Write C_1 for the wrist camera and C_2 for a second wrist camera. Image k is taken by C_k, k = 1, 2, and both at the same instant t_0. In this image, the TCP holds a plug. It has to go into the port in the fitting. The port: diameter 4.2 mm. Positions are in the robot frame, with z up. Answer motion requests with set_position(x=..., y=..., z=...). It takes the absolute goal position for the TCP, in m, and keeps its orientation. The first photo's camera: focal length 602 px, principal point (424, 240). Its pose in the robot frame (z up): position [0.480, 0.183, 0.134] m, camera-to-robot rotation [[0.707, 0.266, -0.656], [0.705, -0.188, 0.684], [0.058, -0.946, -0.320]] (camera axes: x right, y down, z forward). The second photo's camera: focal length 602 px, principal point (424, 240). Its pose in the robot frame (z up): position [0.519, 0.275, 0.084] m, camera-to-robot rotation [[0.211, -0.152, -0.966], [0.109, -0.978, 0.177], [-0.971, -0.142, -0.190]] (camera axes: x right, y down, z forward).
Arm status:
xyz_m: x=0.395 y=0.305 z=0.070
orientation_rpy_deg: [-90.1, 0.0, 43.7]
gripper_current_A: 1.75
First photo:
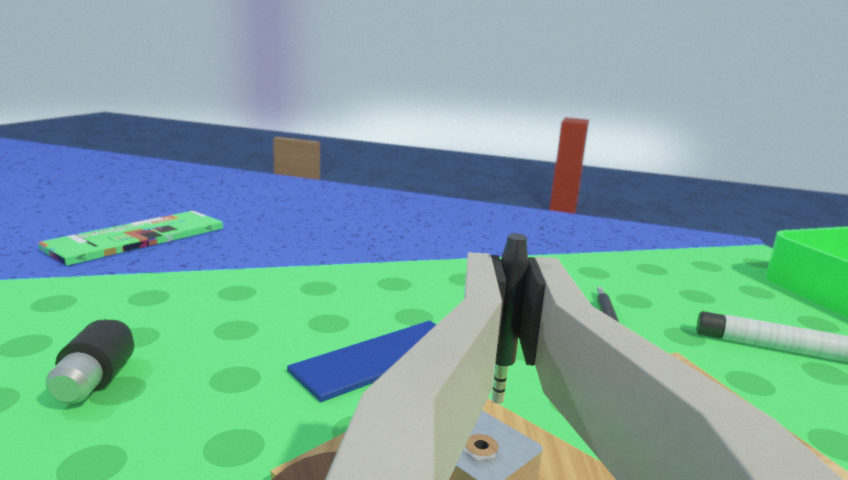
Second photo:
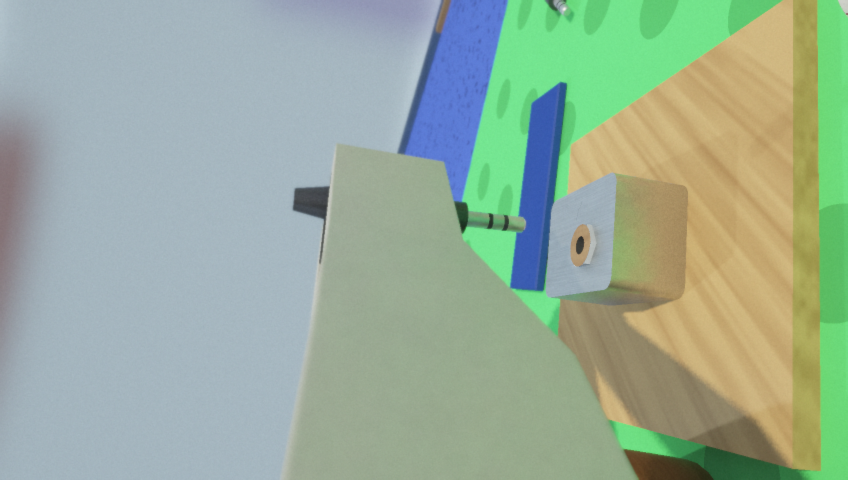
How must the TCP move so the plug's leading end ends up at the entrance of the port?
set_position(x=0.393, y=0.303, z=0.055)
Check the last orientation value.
[-90.1, 0.0, 43.7]
